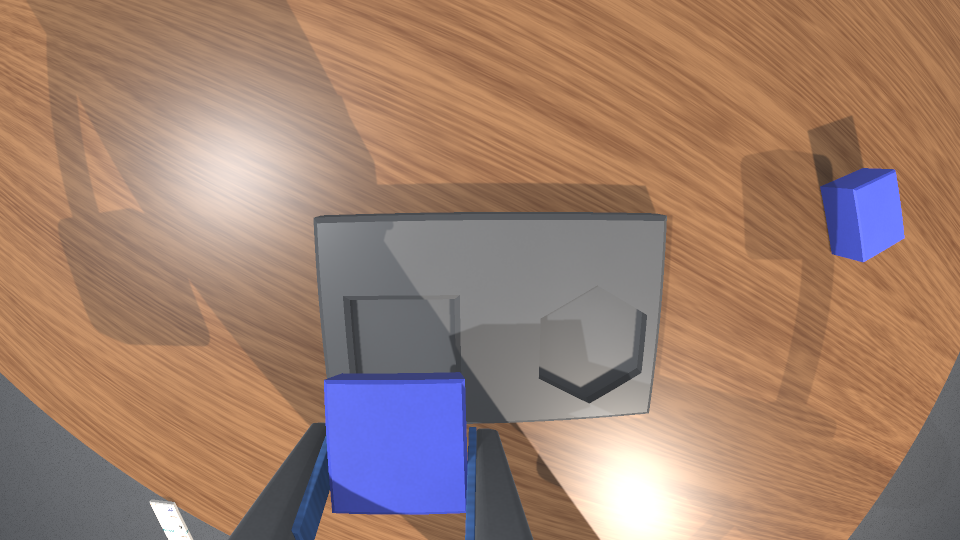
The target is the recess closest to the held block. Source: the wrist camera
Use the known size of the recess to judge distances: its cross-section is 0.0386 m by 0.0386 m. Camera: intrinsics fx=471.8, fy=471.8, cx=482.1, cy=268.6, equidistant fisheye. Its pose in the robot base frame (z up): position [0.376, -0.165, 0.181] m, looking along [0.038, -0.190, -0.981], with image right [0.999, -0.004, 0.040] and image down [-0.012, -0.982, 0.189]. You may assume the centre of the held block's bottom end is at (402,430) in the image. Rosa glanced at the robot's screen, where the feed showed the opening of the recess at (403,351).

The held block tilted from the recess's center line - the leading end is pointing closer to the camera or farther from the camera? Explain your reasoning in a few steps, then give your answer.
If it were straight, the held block would be seen about 31° from end-on
It's seen about 12° from end-on
Its tail end leans 31 - 12 = 19° closer to the camera, so its leading end points farther from the camera
Final answer: farther
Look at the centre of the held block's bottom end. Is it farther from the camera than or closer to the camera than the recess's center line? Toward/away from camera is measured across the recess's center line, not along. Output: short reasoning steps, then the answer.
Leading end at (402,430), recess at (403,351)
Gap along the axis ≈ 45.4 mm
Pushed straight in, it lands at (416,369)
Its miss has a component of 13.5 px farther from the camera
Scale that way ≈ 2.46 px/mm
Offset = 13.5 / 2.46 = 5.5 mm
Final answer: farther
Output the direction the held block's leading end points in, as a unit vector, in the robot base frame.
[-0.06, -0.33, -0.94]
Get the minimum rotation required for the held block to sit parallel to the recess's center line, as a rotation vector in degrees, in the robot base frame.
[19, -4, 0]
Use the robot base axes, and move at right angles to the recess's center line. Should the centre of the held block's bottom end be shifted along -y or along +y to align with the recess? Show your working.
Move right ≈ -6.7 mm, along [0.95, -0.30, 0.00]
Move farther from the camera ≈ -5.5 mm, along [-0.30, -0.95, 0.00]
y: -6.7 × -0.3 + -5.5 × -0.95 = 7.2 mm
Final answer: +y
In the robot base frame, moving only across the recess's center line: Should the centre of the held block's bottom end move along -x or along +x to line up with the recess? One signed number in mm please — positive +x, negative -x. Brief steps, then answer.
Move right ≈ -6.7 mm, along [0.95, -0.30, 0.00]
Move farther from the camera ≈ -5.5 mm, along [-0.30, -0.95, 0.00]
x: -6.7 × 0.95 + -5.5 × -0.3 = -4.7 mm
Final answer: -4.7
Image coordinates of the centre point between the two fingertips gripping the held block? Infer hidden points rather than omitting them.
(403,437)
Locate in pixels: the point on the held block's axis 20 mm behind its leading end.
(397,446)
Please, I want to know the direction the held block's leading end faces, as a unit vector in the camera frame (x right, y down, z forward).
[-0.10, 0.15, 0.98]
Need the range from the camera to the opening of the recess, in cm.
17.6 cm
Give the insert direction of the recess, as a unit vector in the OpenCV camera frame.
[-0.04, -0.19, 0.98]
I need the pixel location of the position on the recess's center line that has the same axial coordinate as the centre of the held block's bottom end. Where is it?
(384,408)
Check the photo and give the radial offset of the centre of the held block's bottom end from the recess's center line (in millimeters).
8.7 mm
